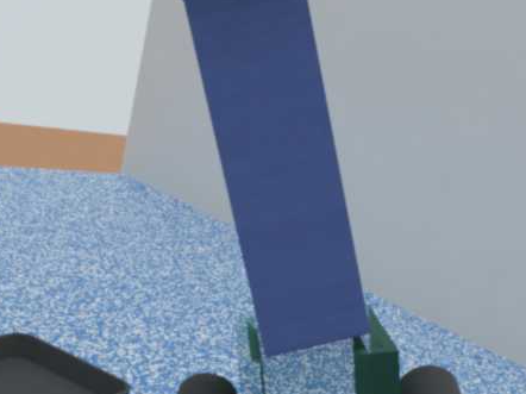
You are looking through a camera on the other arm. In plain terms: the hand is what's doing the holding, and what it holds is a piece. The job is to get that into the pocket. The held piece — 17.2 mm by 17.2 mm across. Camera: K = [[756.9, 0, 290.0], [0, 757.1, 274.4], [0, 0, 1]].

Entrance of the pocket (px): (309, 331)
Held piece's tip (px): (311, 329)
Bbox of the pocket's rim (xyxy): [256, 311, 370, 354]
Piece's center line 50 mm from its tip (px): (248, 25)
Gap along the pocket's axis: 1.9 mm
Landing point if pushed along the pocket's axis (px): (312, 339)
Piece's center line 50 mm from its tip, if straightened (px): (293, 19)

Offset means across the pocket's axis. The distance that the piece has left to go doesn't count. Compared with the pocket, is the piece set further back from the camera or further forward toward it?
Further forward

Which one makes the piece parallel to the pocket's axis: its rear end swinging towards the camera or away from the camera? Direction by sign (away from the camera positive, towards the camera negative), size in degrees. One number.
0

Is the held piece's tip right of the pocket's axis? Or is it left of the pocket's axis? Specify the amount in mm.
Right, 0.4 mm

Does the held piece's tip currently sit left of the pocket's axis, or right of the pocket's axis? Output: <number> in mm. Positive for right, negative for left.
0.4

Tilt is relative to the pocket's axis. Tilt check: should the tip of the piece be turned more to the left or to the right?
left
